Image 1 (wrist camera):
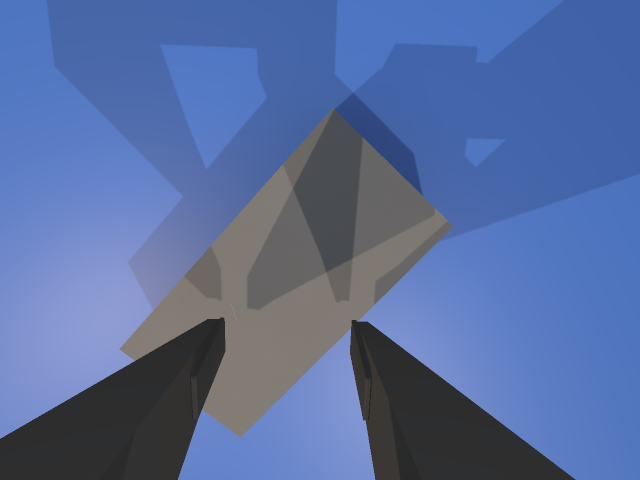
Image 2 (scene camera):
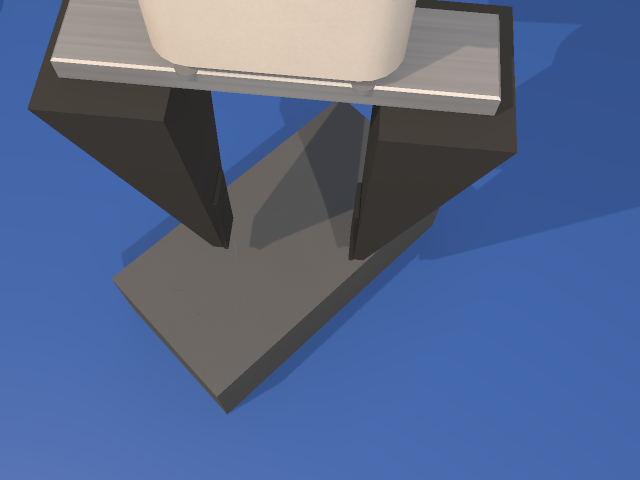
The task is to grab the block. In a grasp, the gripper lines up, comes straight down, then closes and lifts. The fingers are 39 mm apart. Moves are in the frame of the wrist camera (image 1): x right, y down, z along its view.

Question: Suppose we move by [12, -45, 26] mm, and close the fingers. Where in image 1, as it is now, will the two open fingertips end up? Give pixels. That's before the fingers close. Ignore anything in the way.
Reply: [274, 198] and [377, 201]

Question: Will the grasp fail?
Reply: Yes
